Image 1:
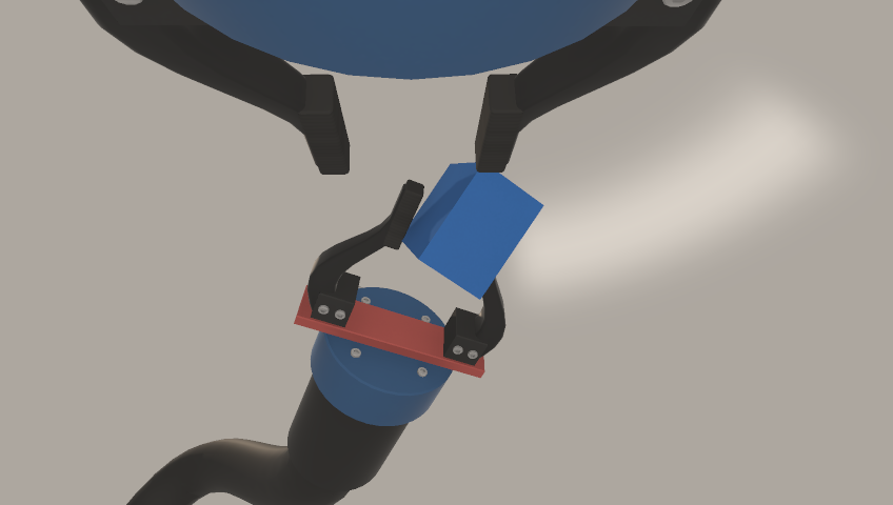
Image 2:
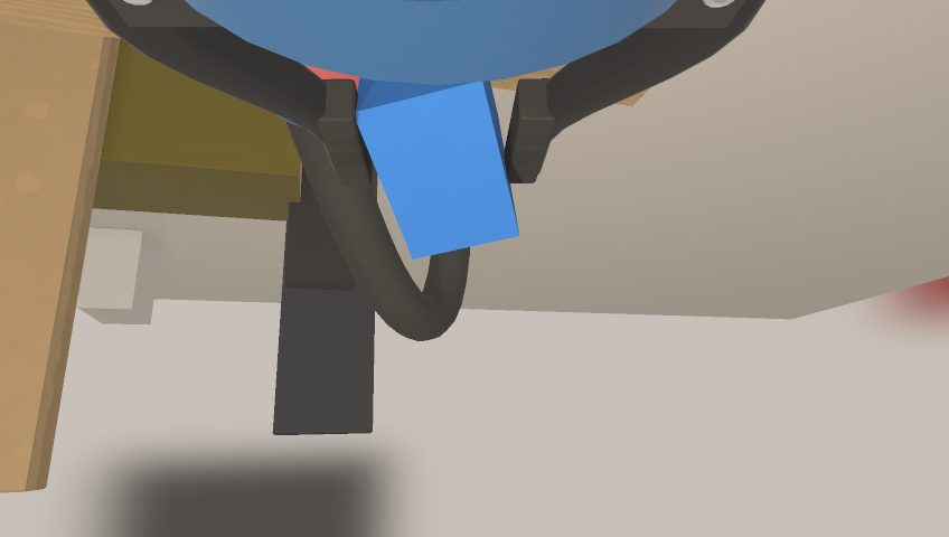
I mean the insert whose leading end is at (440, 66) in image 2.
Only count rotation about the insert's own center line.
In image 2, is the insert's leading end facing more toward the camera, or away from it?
away
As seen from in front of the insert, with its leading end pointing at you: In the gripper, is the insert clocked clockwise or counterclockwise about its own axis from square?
clockwise
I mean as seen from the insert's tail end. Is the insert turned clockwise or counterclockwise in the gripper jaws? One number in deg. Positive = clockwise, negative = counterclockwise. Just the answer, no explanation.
-14.6
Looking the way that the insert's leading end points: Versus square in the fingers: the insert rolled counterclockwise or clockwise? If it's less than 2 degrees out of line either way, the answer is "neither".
counterclockwise
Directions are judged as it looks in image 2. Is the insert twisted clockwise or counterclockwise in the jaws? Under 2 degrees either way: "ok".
counterclockwise
